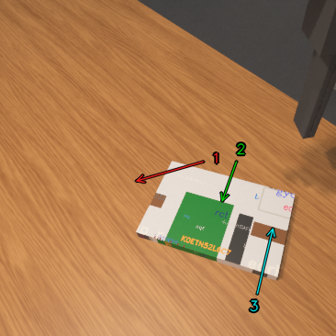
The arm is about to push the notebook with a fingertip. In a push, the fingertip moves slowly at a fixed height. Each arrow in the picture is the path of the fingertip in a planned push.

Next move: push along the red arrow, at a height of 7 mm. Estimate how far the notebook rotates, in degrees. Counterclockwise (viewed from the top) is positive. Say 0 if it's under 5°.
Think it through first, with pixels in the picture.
The push goes from (203, 161) to (136, 180).
In the picture, it goes mostly left.
The center of mass is at (218, 214).
The push's line passes above the center of mass.
Pushing left, above the center of mass, turns it counterclockwise.
Answer: 19
